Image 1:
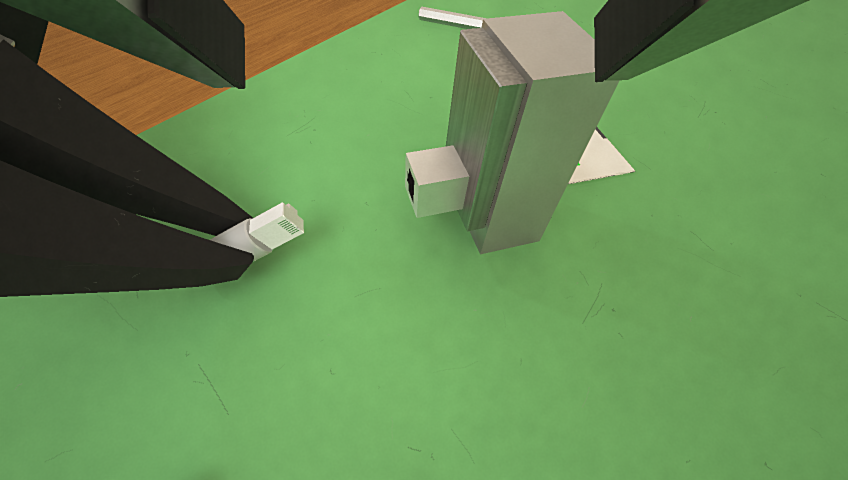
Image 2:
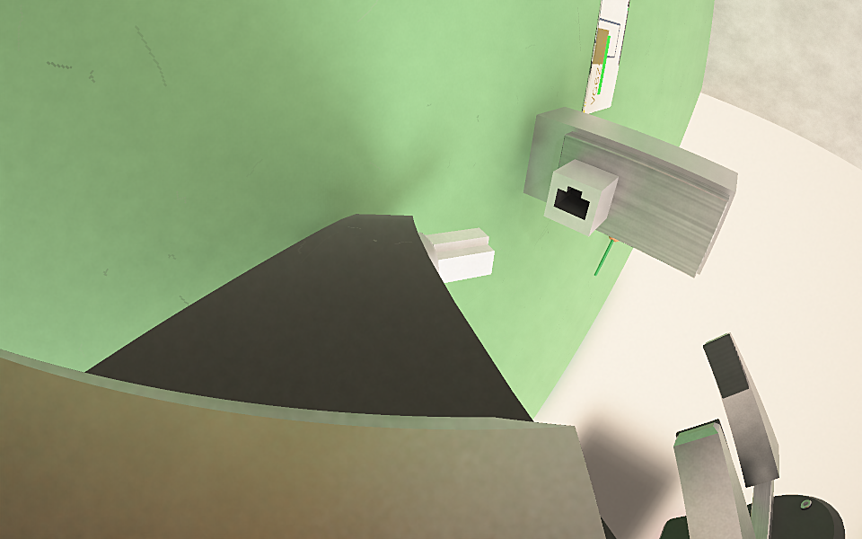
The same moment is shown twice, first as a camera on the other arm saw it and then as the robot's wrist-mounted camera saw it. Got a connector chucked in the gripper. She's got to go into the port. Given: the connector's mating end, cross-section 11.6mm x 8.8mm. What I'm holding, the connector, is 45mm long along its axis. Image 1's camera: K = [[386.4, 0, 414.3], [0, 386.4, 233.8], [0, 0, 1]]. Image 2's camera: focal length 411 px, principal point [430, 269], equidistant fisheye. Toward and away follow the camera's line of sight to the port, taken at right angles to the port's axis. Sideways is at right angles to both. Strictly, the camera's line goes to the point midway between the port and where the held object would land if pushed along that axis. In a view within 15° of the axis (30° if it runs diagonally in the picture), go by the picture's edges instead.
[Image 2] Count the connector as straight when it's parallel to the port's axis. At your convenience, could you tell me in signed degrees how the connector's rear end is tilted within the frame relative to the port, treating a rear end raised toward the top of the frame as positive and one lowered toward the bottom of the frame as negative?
+23°

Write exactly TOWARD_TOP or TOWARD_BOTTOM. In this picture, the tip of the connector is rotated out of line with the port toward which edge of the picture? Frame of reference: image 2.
TOWARD_BOTTOM

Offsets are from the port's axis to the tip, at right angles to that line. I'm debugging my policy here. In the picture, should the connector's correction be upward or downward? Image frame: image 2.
Downward

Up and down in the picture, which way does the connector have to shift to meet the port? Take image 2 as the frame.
Down

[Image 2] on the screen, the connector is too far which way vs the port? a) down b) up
b

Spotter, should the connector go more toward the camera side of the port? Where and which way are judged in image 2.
Yes

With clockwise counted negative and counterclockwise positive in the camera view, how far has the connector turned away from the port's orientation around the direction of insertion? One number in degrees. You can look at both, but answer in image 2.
+5°

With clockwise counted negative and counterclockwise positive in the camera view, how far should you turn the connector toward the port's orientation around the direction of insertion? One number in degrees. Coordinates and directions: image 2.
-5°

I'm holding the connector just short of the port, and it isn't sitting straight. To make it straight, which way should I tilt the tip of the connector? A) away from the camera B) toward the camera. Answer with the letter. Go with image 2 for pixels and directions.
A
